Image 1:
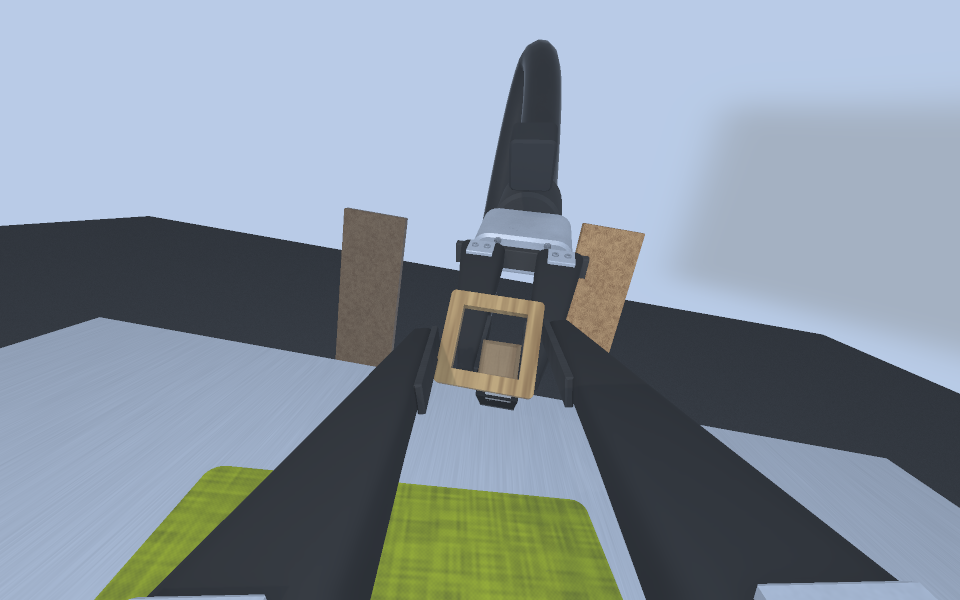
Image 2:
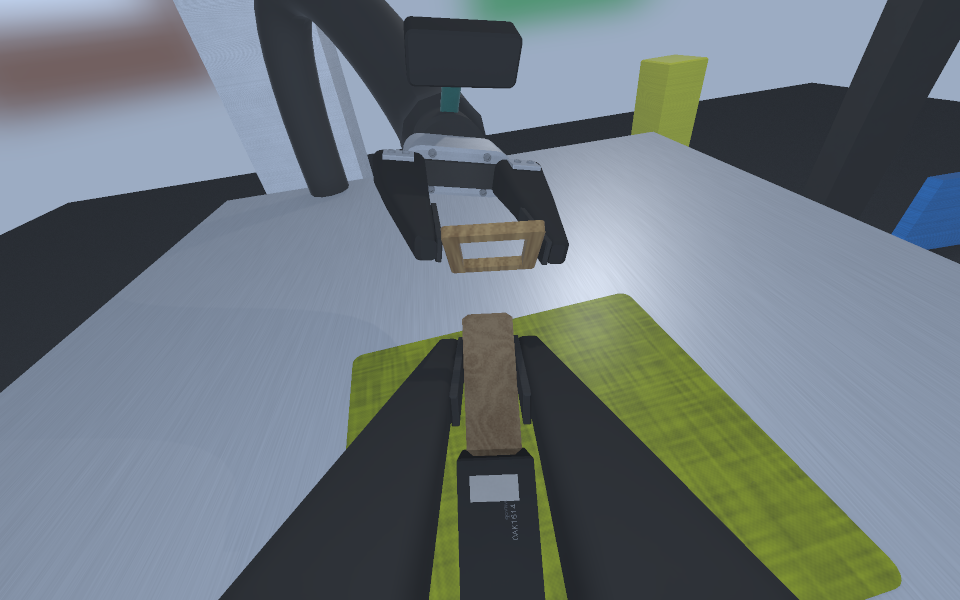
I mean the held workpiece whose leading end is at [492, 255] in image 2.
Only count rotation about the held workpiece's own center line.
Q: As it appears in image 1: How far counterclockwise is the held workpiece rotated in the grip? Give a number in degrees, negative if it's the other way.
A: -12.9

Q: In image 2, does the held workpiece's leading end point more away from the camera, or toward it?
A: toward

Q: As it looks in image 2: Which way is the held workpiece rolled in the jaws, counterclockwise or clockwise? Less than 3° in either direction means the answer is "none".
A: counterclockwise

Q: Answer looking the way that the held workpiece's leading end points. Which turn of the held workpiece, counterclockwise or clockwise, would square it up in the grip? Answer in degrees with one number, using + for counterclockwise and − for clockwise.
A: 12.9
